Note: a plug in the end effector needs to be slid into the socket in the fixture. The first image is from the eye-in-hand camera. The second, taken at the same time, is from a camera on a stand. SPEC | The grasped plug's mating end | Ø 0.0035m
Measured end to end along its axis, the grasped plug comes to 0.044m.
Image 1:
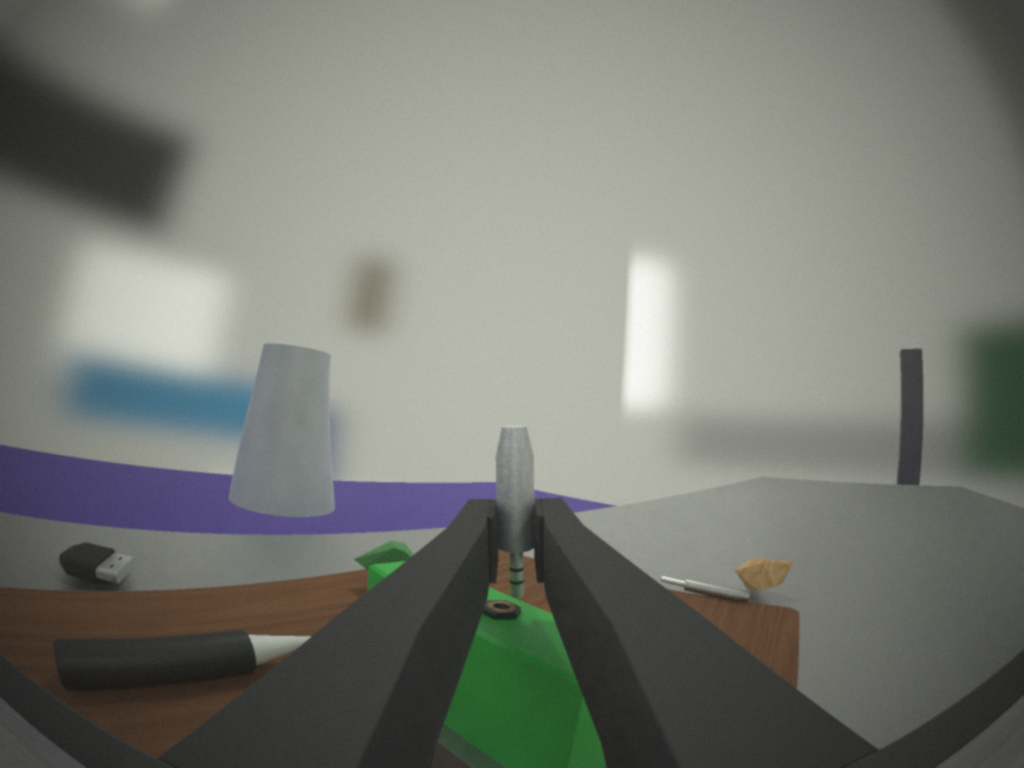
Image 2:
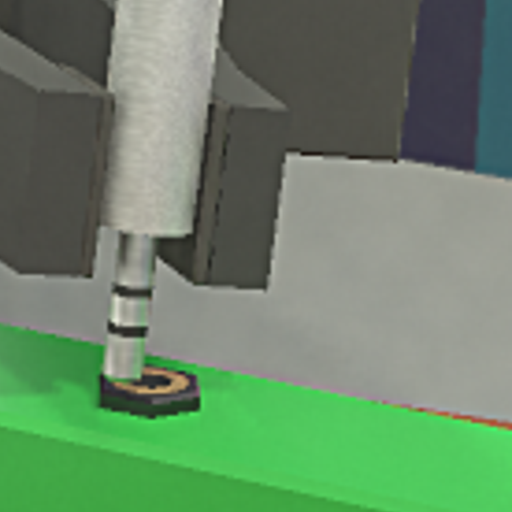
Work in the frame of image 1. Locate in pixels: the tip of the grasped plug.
(517, 596)
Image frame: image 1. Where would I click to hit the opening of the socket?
(501, 606)
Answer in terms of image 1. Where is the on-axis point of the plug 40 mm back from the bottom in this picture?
(514, 442)
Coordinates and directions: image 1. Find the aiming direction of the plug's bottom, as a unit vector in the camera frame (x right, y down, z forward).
[0.02, 1.00, -0.03]
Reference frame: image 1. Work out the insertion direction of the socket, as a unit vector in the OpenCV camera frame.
[-0.10, 0.99, -0.12]
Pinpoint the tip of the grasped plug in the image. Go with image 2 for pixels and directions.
(120, 379)
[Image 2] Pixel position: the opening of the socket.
(149, 381)
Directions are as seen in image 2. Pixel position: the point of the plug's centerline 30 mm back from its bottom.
(164, 45)
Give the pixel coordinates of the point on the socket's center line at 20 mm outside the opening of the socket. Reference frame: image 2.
(158, 166)
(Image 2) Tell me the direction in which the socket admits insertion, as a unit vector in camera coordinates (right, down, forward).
[-0.05, 0.96, 0.26]
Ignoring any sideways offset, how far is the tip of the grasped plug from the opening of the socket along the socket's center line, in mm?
1.6 mm
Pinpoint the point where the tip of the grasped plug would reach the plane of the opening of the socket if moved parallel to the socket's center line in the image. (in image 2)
(120, 397)
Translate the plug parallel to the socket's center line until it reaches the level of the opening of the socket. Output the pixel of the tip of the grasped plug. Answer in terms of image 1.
(516, 602)
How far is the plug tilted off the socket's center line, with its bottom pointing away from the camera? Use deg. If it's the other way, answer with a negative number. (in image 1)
5
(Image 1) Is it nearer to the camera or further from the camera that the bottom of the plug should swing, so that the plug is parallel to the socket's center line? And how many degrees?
Nearer, 5°
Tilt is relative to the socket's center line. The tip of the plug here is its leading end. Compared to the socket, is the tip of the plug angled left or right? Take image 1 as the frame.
Right.
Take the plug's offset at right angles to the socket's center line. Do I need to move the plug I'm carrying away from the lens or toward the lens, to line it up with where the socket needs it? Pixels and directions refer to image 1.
I need to move it toward the lens.
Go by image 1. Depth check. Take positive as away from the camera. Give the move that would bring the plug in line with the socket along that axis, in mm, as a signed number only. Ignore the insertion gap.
-3.8
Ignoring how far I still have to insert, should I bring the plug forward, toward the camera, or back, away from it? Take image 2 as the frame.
I should bring it back.
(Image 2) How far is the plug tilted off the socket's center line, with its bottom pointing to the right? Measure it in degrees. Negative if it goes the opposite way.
-5
